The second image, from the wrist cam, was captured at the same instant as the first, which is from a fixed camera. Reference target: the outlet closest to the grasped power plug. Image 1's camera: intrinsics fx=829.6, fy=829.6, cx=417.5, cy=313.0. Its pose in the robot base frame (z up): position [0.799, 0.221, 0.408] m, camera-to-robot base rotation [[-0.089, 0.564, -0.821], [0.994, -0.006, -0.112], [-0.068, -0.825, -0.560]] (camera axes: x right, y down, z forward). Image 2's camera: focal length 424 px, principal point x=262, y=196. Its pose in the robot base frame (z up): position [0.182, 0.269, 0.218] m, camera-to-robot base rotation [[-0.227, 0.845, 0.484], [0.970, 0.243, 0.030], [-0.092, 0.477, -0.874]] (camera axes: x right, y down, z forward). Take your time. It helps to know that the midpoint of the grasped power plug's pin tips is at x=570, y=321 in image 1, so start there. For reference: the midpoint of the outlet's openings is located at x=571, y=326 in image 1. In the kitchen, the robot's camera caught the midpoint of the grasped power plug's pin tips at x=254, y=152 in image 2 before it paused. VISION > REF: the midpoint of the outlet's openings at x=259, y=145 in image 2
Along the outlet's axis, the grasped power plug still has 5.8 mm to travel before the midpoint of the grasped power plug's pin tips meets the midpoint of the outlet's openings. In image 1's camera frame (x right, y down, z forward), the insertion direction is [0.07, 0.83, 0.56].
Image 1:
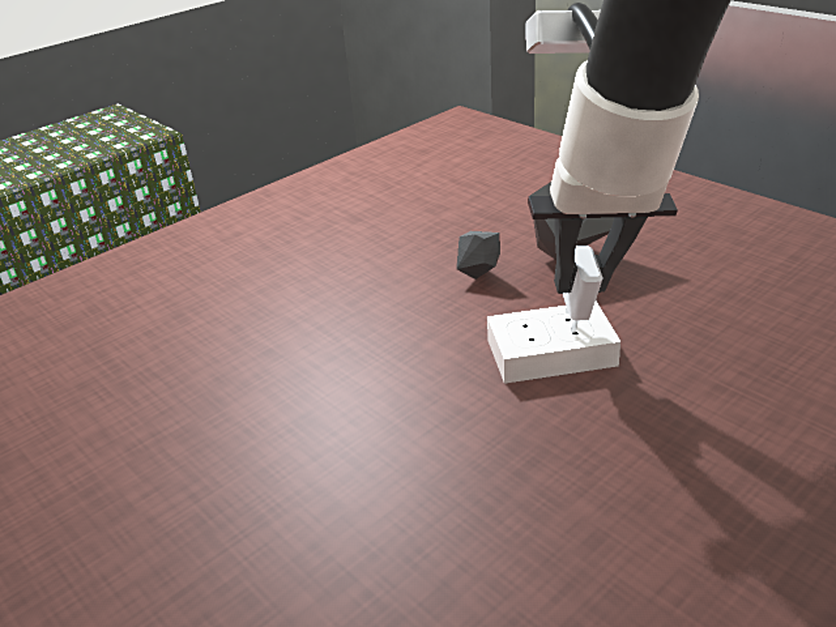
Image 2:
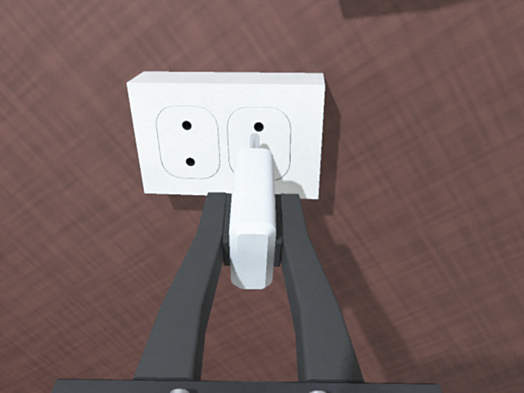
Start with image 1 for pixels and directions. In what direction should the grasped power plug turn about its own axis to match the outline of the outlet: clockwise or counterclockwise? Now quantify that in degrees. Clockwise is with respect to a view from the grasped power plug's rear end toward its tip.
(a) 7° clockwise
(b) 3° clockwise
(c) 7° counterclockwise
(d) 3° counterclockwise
d

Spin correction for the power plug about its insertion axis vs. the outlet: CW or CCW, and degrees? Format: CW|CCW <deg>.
CCW 3

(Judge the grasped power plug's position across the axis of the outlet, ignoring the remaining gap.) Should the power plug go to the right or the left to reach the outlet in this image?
The right

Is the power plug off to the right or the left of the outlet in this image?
The left

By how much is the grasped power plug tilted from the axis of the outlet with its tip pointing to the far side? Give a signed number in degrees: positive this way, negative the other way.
+12

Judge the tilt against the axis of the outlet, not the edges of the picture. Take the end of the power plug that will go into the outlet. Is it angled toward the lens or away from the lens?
Away from the lens

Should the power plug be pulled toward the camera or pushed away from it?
pushed

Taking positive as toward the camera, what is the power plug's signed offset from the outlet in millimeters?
+2 mm
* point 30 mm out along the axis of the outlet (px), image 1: x=572, y=294
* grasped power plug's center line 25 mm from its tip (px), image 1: x=576, y=299
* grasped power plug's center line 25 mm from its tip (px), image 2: x=253, y=188
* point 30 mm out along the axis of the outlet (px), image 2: x=252, y=172
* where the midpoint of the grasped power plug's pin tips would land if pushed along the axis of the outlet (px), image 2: x=255, y=148
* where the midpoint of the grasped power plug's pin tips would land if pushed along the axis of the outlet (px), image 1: x=570, y=327
